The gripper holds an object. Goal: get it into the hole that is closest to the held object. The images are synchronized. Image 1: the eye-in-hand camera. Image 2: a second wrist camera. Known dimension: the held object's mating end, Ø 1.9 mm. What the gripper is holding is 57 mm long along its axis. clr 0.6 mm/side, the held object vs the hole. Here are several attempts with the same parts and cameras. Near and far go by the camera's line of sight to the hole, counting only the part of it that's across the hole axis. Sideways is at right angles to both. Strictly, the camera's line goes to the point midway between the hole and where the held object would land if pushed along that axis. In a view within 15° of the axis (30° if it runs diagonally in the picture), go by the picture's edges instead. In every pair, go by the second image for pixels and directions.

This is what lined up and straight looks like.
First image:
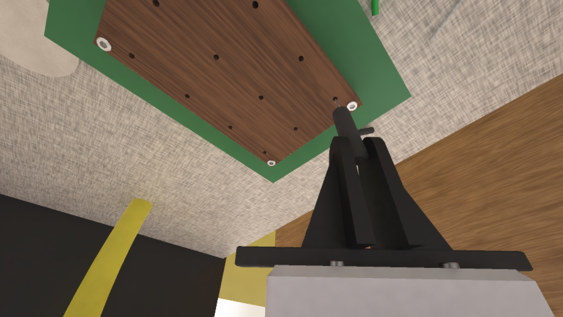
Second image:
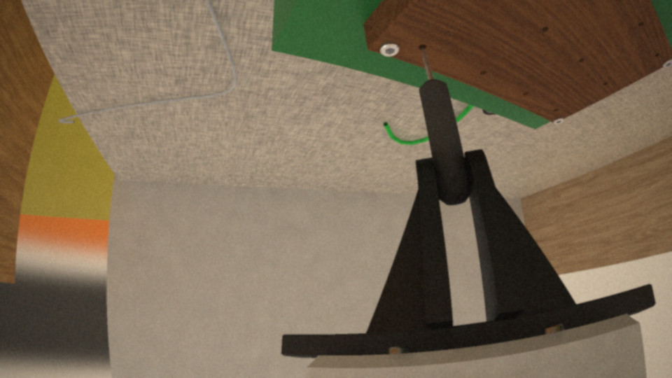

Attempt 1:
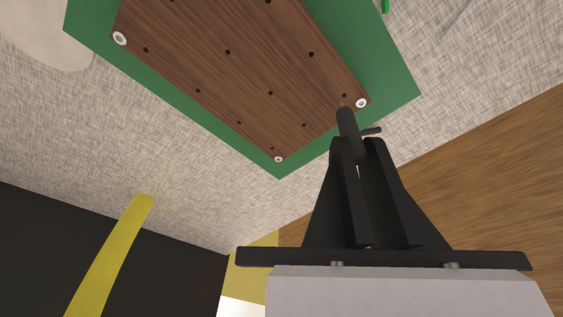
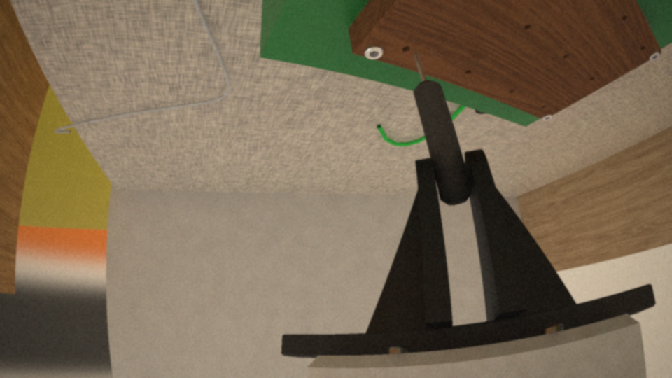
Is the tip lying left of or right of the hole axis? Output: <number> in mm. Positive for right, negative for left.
+2.8
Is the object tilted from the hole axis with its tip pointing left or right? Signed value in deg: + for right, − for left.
-2
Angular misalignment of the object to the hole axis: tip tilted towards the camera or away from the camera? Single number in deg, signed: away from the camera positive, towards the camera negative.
0
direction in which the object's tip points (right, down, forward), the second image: [-0.13, -0.94, 0.31]

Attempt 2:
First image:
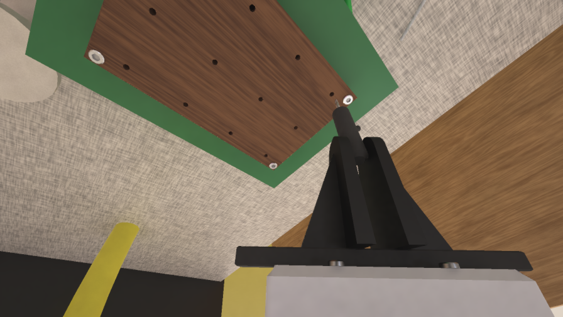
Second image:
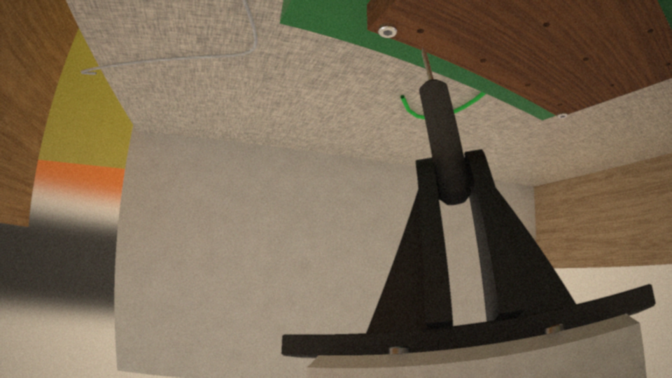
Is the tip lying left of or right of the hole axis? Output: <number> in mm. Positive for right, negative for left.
+0.1
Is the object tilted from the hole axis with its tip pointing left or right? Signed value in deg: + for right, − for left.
-8
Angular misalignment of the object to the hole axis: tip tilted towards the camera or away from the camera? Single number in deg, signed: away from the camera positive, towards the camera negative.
+4
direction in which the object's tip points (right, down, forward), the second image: [-0.07, -0.95, 0.29]

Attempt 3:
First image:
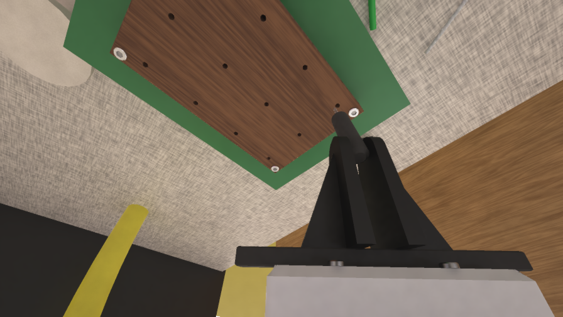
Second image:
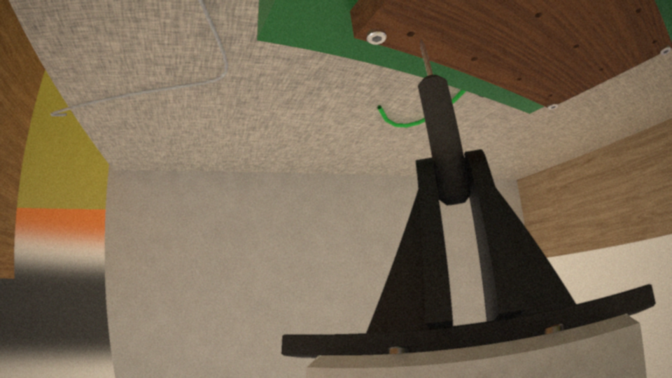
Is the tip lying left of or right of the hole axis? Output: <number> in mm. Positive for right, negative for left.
+3.0
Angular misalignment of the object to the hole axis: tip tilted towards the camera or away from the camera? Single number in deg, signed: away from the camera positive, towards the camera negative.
-4
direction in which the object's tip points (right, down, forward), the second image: [-0.11, -0.98, 0.17]
